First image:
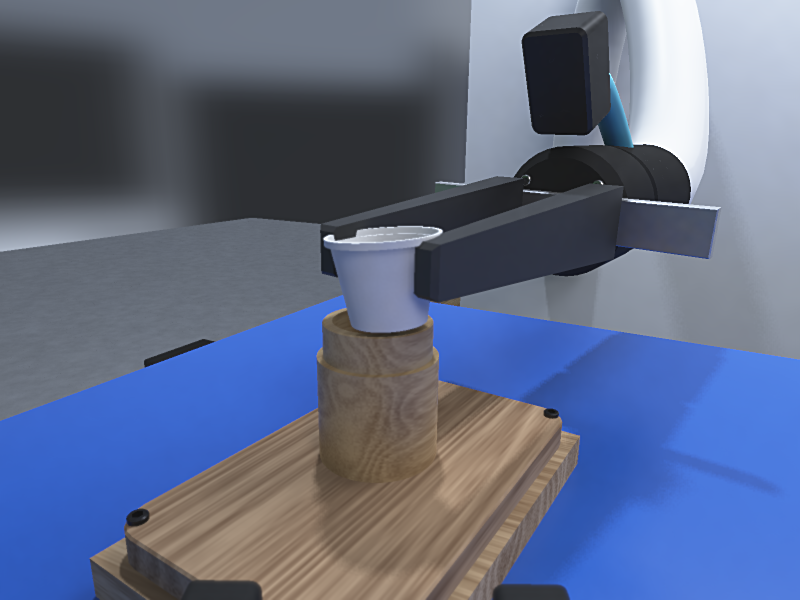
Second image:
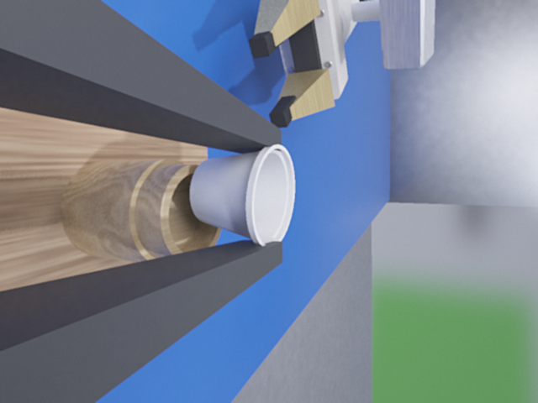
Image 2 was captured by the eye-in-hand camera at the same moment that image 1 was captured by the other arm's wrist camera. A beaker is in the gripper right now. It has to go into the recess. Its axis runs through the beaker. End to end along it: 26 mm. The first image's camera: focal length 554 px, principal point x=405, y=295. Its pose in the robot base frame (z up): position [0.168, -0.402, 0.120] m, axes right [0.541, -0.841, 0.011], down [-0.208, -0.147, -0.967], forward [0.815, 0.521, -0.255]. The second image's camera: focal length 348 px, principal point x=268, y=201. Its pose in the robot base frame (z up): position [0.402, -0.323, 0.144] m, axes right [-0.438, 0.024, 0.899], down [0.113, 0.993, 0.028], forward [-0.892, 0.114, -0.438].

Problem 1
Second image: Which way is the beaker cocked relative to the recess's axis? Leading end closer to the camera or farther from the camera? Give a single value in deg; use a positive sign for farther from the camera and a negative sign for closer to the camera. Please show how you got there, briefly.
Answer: If it were straight, the beaker would be seen about 54° from end-on
It's seen about 56° from end-on
Its rear end leans 56 - 54 = 2° farther from the camera, so its leading end points closer to the camera
=> -2
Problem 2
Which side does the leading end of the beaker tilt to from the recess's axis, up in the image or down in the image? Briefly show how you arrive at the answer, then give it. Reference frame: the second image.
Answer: Leading end at x=209, y=190
20 mm back along its center line: x=259, y=195
If it were straight, that would be at x=259, y=191
The difference has a component of 4.1 px down in the image
At about 2.98 px/mm, that's 4.1 / 2.98 = 1.4 mm
Its rear end leans asin(1.4 / 20) = 4° that way, so its leading end points up in the image
=> up
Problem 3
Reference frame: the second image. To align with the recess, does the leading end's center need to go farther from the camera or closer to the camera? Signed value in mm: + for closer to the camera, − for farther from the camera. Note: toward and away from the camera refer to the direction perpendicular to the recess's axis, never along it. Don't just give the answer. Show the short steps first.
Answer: The second image: leading end at x=209, y=190, recess at x=197, y=213
The first image: leading end at x=389, y=321, recess at x=378, y=319
Let g be the gap along the axis, d the offset away from the second image's camera, and s the offset downward in the second image
s ≈ -8.4 mm
In the second image it looks 3.9 mm out along the axis: 0.79 g + 0.61 d + 0.03 s = 3.9
In the first image it looks -0.5 mm out along the axis: 0.96 g - 0.21 d + 0.2 s = -0.5
Solving: g = 2.1 mm, d = 4.1 mm
=> 4.1
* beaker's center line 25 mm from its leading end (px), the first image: x=383, y=237
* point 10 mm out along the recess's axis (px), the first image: x=378, y=288
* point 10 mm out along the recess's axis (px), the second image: x=220, y=215
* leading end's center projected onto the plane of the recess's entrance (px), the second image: x=204, y=190
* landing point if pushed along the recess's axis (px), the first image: x=389, y=327
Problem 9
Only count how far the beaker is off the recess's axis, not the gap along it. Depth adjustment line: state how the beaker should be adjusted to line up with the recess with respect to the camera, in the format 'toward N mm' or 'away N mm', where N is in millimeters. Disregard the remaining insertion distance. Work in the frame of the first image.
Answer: away 8.6 mm
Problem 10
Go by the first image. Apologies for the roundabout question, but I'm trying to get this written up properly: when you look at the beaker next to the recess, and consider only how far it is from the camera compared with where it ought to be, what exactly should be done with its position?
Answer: Move it farther from the camera
